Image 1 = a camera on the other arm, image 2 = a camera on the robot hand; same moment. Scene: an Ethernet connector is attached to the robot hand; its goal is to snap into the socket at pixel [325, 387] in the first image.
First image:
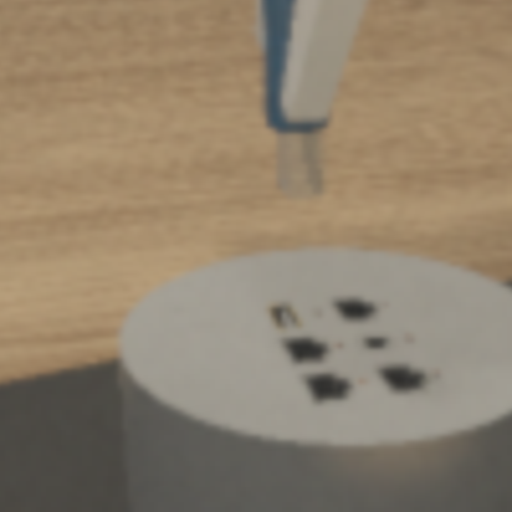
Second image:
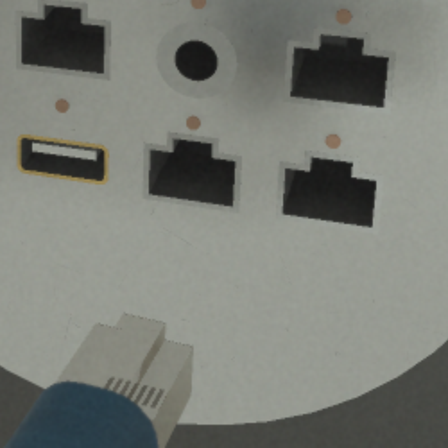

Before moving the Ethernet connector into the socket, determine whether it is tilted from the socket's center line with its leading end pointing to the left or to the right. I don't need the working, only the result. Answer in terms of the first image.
Right
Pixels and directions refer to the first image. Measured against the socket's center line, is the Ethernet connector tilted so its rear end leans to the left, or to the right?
Left
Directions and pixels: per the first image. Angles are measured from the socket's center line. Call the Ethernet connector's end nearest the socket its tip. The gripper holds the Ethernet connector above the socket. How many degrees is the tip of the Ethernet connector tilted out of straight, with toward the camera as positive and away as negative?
+5°
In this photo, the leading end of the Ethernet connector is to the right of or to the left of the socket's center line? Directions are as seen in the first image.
Left
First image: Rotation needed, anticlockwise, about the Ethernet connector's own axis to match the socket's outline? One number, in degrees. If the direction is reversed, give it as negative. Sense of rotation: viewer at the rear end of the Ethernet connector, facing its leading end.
0
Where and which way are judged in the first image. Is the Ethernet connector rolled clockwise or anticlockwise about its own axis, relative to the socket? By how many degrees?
0°
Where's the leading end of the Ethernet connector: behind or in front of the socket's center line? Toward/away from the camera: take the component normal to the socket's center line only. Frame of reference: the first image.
Behind
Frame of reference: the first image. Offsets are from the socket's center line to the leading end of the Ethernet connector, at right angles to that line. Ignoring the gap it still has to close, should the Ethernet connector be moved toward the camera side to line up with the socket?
Yes
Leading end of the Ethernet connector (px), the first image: [298, 193]
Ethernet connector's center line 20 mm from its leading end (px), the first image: [296, 104]
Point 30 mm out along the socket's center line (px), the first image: [327, 263]
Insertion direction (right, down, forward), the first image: [0.00, 0.89, 0.45]
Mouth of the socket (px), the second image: [328, 197]
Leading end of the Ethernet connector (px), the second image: [143, 357]
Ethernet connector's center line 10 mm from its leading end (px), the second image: [113, 408]
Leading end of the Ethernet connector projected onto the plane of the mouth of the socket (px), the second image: [212, 196]
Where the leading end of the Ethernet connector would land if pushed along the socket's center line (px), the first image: [296, 356]
